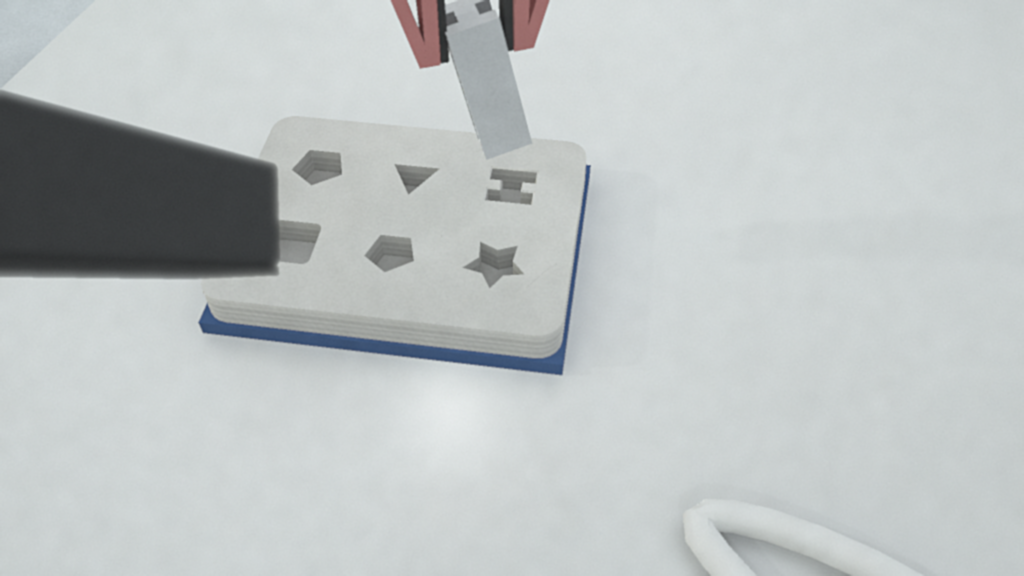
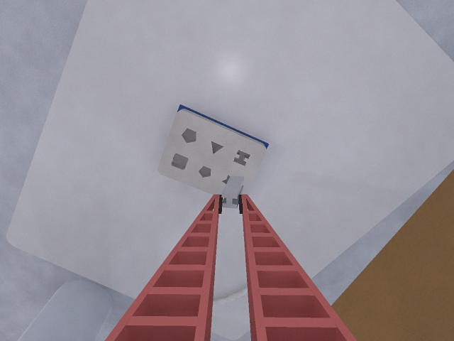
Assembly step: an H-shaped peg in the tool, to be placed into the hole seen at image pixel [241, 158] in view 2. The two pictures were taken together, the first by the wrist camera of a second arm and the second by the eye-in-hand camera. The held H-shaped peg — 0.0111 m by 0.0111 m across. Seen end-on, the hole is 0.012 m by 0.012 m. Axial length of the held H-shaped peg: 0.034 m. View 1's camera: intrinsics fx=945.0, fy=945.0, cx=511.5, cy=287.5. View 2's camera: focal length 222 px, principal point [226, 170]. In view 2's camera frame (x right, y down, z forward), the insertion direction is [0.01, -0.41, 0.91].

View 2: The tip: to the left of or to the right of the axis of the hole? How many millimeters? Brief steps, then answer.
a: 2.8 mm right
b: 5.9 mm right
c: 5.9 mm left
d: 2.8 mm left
Tip at [237, 182], hole at [241, 158]
Gap along the axis ≈ 27.1 mm
Pushed straight in, it lands at [236, 169]
Its miss has a component of 6.3 px to the left
Scale that way ≈ 1.07 px/mm
Offset = 6.3 / 1.07 = 5.9 mm
Final answer: c

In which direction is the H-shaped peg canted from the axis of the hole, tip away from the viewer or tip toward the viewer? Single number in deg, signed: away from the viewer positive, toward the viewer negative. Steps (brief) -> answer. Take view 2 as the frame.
Tip at [237, 182]
30 mm back along its center line: [230, 198]
If it were straight, that would be at [238, 201]
The difference has a component of 3.2 px toward the viewer
At about 1.2 px/mm, that's 3.2 / 1.2 = 2.7 mm
Its tail end leans asin(2.7 / 30) = 5° that way, so its tip points away from the viewer
Final answer: 5

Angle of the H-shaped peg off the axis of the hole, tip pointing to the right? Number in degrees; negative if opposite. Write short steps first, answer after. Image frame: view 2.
Tip at [237, 182]
30 mm back along its center line: [230, 198]
If it were straight, that would be at [238, 201]
The difference has a component of 7.7 px to the left
At about 1.4 px/mm, that's 7.7 / 1.4 = 5.5 mm
Its tail end leans asin(5.5 / 30) = 11° that way, so its tip points to the right
Final answer: 11

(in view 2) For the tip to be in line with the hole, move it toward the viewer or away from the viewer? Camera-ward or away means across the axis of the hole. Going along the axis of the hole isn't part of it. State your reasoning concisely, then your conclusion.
View 2: tip at [237, 182], hole at [241, 158]
View 1: tip at [503, 137], hole at [511, 185]
Let g be the gap along the axis, d the offset away from view 2's camera, and s the offset to the right in view 2
s ≈ -5.9 mm
In view 2 it looks 19.4 mm out along the axis: 0.36 g + 0.93 d + 0.04 s = 19.4
In view 1 it looks 11.0 mm out along the axis: 0.71 g - 0.65 d + 0.25 s = 11.0
Solving: g = 27.2 mm, d = 10.6 mm
Final answer: Toward

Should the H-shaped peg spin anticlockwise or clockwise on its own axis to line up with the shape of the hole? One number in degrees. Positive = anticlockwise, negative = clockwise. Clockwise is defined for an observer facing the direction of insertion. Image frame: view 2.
-24

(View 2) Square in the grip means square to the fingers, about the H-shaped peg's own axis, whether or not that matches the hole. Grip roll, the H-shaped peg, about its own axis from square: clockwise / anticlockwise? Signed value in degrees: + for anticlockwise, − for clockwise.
0
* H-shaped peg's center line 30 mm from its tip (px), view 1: [471, 28]
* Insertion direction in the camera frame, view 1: [0.01, 0.63, 0.77]
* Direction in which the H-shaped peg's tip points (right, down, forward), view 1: [0.21, 0.63, 0.75]
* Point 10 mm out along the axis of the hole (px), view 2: [242, 162]
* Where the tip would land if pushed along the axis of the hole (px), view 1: [504, 218]
